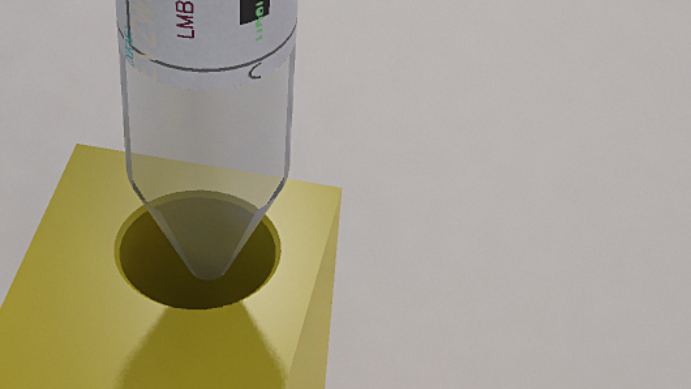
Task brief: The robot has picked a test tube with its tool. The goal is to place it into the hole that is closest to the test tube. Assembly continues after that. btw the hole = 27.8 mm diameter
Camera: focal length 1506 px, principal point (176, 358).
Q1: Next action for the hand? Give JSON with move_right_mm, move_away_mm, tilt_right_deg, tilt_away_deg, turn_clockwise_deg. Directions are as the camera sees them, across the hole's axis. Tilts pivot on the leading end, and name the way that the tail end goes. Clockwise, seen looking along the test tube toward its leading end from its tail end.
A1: {"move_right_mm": -1.9, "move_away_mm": 6.1, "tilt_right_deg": 0, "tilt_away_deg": 0, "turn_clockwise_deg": 0}
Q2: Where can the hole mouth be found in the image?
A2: (197, 247)
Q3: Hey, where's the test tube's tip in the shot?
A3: (208, 266)
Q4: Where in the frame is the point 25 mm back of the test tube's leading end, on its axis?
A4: (207, 158)
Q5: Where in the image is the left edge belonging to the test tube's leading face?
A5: (189, 266)
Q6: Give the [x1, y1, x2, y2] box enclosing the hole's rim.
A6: [119, 193, 275, 305]
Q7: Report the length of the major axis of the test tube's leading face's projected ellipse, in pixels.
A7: 38
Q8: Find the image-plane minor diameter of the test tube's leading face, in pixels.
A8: 27
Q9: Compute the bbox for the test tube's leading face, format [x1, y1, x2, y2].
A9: [189, 252, 227, 280]
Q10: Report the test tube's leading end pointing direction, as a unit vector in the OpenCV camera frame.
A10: [0.02, 0.65, 0.76]
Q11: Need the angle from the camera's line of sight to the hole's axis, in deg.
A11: 45
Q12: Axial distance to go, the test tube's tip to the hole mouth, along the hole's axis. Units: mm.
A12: 2 mm
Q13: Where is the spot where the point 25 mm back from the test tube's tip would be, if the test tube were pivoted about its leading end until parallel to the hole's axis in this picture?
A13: (207, 158)
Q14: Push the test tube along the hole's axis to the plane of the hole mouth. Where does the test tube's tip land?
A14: (208, 273)
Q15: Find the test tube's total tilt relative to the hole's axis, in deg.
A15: 0
